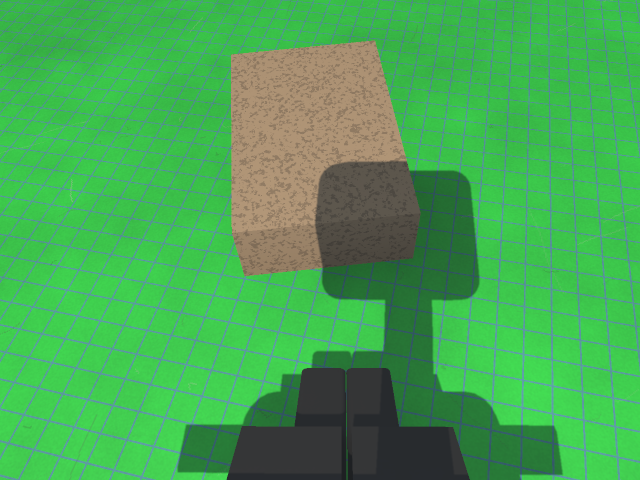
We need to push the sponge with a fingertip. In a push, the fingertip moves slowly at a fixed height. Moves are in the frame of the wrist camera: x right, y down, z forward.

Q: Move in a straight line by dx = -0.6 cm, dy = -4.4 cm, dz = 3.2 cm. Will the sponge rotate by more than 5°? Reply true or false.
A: false

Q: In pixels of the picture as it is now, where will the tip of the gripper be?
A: (324, 224)

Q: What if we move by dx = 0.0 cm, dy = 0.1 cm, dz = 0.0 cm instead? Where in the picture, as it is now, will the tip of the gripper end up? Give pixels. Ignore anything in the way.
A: (345, 386)

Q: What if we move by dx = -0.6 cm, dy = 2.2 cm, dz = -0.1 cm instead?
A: (323, 461)

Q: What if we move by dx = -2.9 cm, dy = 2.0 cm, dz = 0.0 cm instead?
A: (242, 454)

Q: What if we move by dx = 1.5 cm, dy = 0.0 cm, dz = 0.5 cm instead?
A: (396, 376)

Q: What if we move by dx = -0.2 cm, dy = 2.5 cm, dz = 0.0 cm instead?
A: (340, 470)

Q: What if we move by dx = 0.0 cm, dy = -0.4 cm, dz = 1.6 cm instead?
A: (343, 352)
